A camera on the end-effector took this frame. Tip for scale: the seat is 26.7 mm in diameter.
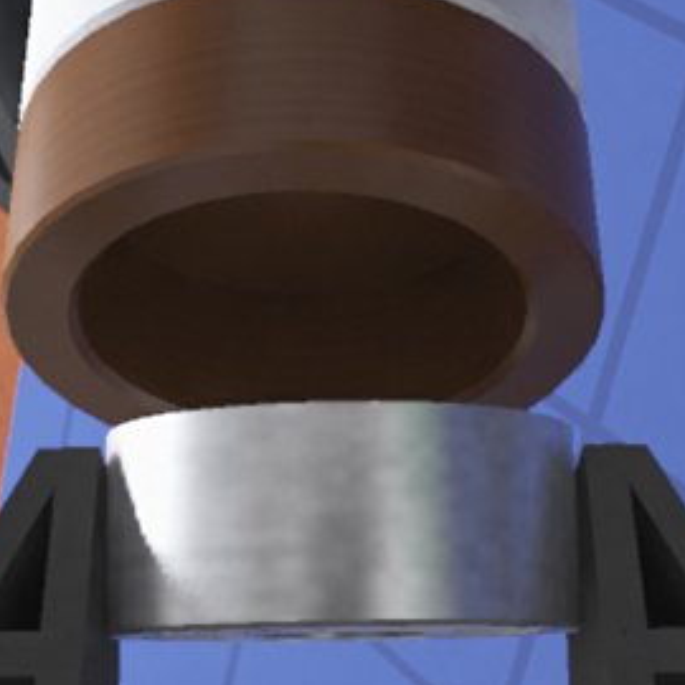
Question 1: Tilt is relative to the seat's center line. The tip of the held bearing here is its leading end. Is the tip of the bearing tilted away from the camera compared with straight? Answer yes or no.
no

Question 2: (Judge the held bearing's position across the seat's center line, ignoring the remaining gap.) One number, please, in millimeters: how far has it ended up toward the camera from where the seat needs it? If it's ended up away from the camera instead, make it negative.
+2 mm

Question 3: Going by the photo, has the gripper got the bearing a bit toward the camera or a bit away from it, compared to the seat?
A bit toward the camera, 2 mm.

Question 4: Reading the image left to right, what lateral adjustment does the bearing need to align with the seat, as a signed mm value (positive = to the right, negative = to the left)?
-2 mm

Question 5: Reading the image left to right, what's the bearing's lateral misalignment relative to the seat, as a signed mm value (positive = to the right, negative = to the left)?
+2 mm

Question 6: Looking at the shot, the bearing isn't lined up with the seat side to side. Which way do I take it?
Left
